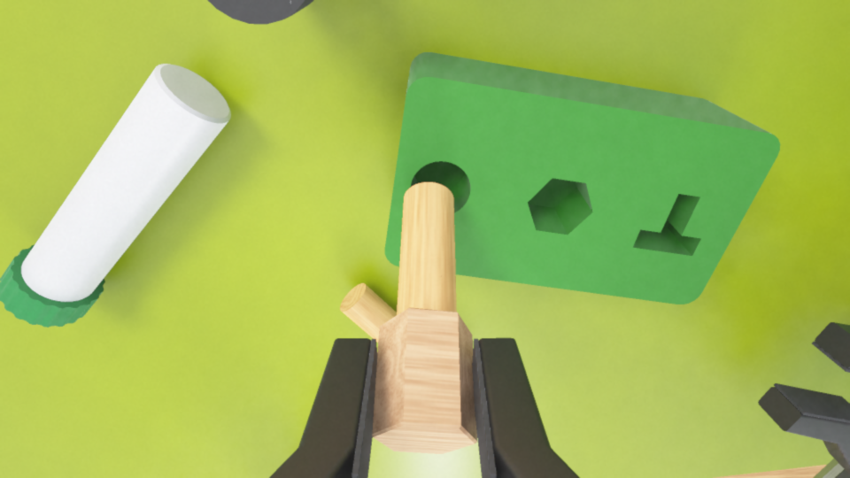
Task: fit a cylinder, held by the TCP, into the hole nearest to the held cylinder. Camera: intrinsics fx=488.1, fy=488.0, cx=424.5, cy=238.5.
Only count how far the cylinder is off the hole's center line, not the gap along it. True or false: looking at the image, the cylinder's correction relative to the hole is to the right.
True

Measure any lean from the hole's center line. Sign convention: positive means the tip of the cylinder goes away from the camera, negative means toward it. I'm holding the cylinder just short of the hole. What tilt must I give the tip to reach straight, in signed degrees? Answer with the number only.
21.3

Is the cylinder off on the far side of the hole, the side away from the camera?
Yes

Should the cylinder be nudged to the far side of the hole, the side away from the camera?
No

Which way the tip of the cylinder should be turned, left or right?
It should be turned to the left.

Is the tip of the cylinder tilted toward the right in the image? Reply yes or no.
yes
